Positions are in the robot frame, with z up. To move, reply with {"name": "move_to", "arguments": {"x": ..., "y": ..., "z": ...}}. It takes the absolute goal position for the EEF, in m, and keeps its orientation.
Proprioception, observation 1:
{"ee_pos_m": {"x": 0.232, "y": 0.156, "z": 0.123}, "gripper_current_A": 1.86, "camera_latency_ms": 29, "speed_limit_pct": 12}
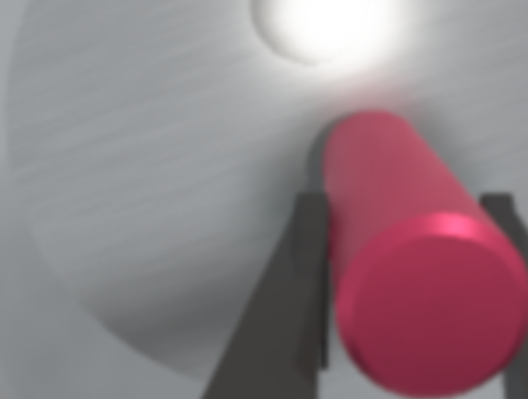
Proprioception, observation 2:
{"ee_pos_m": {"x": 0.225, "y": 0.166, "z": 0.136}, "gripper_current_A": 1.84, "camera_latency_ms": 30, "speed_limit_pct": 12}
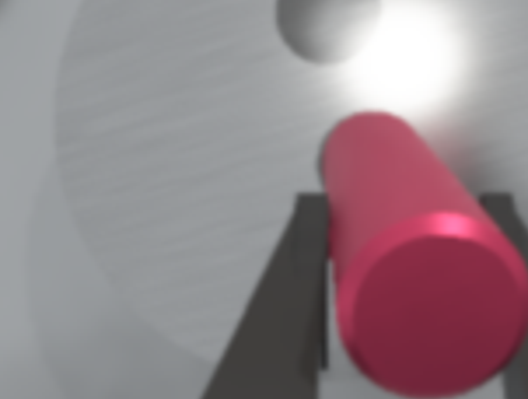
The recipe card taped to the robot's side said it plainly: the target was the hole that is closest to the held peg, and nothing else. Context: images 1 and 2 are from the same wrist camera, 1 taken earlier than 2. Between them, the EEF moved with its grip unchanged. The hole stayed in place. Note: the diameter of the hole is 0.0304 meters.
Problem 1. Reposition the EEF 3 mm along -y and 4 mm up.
{"name": "move_to", "arguments": {"x": 0.225, "y": 0.163, "z": 0.140}}

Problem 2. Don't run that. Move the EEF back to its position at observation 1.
{"name": "move_to", "arguments": {"x": 0.232, "y": 0.156, "z": 0.123}}

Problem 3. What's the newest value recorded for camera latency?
30 ms
